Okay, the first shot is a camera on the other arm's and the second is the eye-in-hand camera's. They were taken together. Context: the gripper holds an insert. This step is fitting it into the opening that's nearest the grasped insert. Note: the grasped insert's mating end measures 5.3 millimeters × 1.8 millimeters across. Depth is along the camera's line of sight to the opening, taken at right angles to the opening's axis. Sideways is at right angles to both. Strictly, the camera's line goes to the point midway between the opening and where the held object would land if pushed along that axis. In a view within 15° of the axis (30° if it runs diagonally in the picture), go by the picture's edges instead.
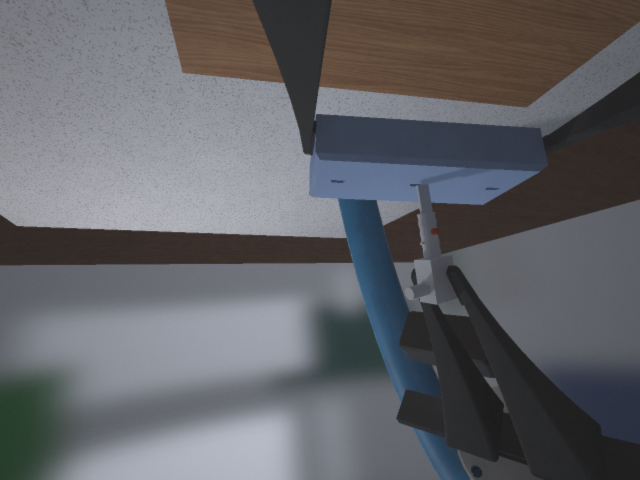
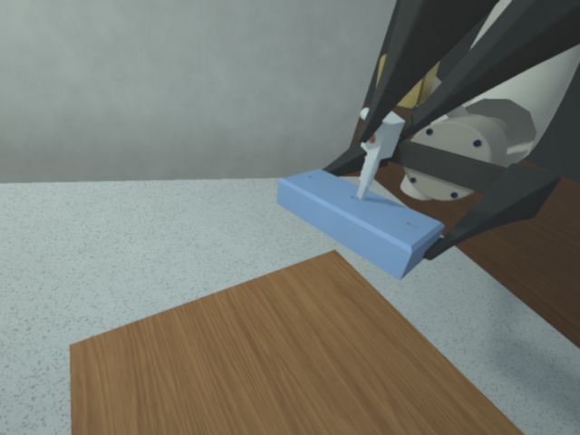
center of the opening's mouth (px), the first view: x=416, y=185
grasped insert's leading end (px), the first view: x=421, y=185
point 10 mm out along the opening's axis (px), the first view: x=418, y=209
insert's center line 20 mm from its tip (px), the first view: x=429, y=237
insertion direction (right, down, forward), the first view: [0.01, -0.97, 0.25]
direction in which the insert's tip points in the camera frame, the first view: [-0.15, -0.99, 0.00]
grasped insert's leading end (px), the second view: x=360, y=197
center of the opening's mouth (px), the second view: x=355, y=198
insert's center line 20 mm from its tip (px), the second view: x=370, y=165
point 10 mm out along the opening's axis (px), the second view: x=360, y=180
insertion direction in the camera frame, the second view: [-0.09, 0.85, 0.52]
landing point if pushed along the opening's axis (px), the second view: x=359, y=198
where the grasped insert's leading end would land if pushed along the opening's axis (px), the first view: x=421, y=183
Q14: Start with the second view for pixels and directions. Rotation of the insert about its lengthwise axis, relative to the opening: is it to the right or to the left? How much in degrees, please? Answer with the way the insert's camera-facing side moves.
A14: Can't tell exactly from this view: somewhere between 26 deg left and 15 deg right. I'd look again from closer, or from another side.
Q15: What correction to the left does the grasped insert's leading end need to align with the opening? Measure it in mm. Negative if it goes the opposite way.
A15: 2
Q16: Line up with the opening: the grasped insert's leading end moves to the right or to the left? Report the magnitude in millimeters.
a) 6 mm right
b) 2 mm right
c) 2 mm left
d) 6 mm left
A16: c
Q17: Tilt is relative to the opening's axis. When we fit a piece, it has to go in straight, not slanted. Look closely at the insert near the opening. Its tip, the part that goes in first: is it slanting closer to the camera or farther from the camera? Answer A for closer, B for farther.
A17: B
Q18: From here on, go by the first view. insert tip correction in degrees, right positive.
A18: 4
